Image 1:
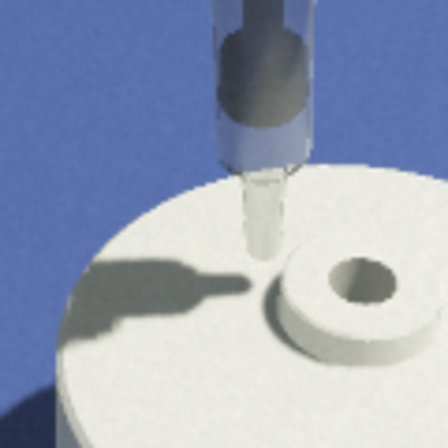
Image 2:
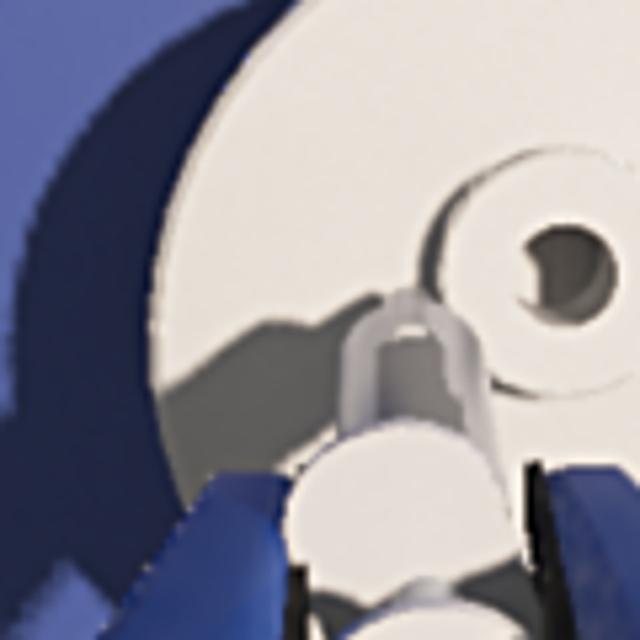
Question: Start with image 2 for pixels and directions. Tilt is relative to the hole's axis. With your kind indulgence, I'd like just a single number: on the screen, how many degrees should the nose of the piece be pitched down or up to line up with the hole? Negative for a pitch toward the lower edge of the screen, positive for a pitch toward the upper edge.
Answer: -7°
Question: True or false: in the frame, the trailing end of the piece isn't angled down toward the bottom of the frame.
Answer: False
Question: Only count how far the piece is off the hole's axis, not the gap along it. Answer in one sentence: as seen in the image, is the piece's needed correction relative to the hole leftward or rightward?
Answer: Its needed correction is rightward.
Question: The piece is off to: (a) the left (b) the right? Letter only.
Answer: a
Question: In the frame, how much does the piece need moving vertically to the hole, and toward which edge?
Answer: 2.5 mm, toward the top edge
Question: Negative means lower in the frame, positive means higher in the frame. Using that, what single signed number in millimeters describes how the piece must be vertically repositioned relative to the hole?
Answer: +2.5 mm
